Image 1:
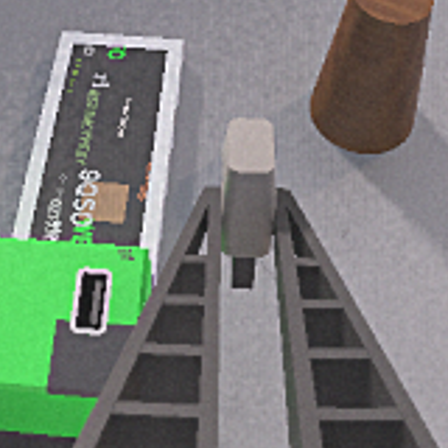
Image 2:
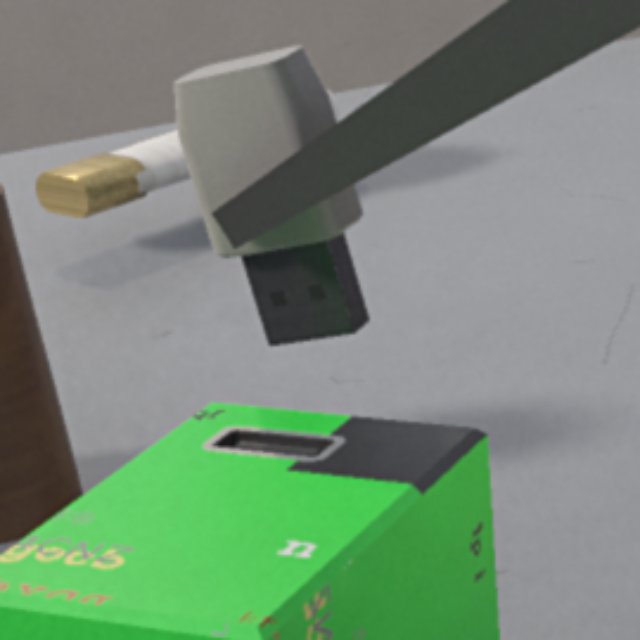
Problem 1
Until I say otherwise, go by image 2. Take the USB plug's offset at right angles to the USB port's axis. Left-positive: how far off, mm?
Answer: -6.3 mm

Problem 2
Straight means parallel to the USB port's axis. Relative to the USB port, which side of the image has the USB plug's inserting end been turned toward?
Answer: Right

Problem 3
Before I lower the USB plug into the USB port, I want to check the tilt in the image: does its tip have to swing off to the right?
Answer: No

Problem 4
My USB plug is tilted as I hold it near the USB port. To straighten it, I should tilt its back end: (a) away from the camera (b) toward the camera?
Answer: b

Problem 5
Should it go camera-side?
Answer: Yes.

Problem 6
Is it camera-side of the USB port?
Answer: No.

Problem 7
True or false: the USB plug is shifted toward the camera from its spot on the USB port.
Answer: False
